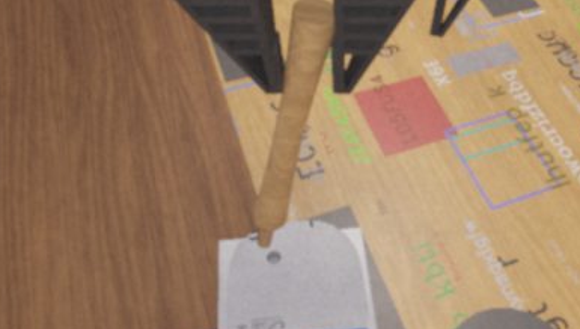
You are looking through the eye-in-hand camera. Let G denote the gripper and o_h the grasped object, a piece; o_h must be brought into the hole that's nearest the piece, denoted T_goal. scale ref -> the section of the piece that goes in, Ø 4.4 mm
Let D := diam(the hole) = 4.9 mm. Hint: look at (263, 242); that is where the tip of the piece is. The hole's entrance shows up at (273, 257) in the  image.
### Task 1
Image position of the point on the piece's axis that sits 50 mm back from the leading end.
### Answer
(288, 134)

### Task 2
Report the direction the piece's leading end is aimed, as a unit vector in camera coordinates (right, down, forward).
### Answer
[-0.23, 0.70, 0.67]

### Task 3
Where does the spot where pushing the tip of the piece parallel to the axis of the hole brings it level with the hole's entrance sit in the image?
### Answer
(266, 272)

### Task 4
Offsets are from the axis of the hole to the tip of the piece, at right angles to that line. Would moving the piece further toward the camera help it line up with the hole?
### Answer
No

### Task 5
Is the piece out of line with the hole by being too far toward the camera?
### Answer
Yes

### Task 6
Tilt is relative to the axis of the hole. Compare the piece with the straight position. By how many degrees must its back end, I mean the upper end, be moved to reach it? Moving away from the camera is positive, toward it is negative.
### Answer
-5°

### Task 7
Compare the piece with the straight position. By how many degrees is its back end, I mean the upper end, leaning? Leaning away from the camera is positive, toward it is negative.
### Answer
+5°

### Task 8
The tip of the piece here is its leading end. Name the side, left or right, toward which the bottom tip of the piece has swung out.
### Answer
left

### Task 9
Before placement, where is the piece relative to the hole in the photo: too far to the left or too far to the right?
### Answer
It's too far to the left.

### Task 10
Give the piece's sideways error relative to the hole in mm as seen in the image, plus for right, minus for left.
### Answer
-2.8 mm

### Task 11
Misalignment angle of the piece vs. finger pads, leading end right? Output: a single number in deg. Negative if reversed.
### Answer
-13

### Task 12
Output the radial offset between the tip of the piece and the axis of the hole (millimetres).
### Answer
5.8 mm
